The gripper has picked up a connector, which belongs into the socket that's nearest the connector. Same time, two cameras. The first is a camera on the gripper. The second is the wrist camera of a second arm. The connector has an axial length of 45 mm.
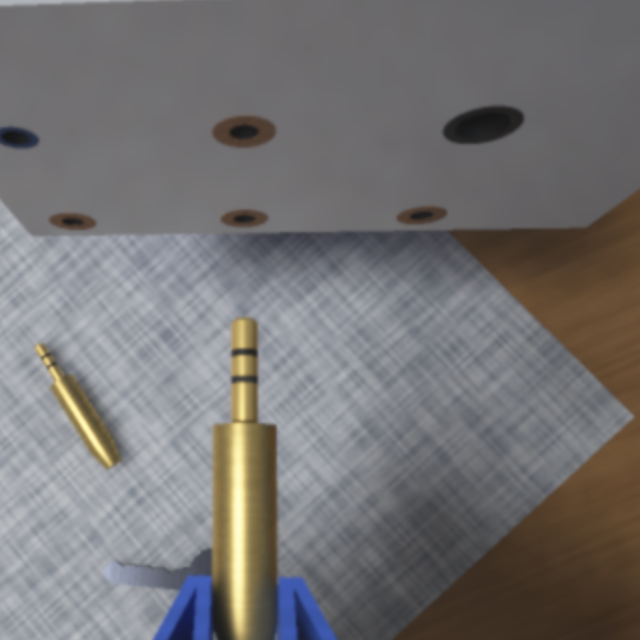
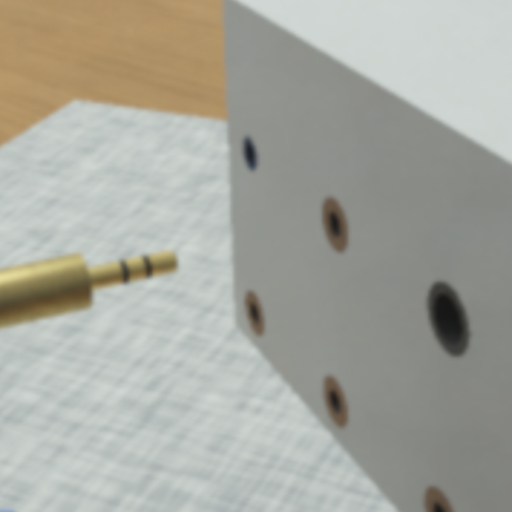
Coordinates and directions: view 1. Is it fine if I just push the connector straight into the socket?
Yes. It's lined up and straight, so slide it straight in.
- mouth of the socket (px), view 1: (244, 132)
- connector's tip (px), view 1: (244, 319)
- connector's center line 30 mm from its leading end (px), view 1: (244, 551)
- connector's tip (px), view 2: (175, 260)
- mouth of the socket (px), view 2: (335, 224)
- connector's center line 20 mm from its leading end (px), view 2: (43, 289)
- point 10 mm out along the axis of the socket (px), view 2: (275, 237)
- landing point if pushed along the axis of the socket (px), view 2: (335, 225)
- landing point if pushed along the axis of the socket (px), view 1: (244, 132)
